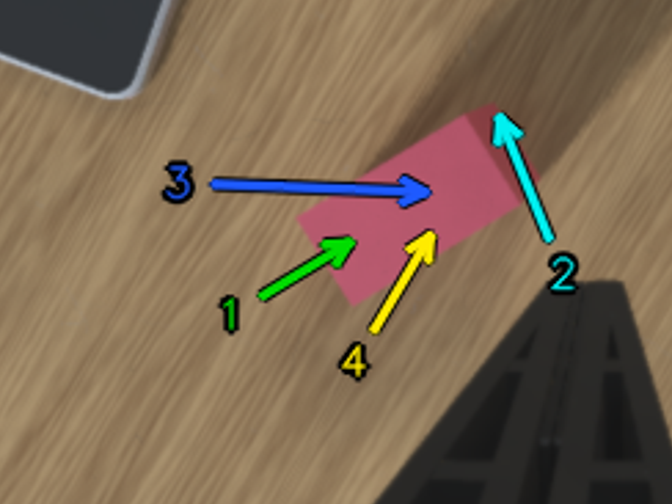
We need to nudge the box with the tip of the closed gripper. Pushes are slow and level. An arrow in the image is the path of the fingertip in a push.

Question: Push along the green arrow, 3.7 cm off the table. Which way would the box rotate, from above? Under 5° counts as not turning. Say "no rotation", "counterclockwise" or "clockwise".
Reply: no rotation

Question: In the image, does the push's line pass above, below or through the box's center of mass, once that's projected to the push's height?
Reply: Through it

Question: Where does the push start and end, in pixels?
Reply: From [262, 295] to [349, 242]
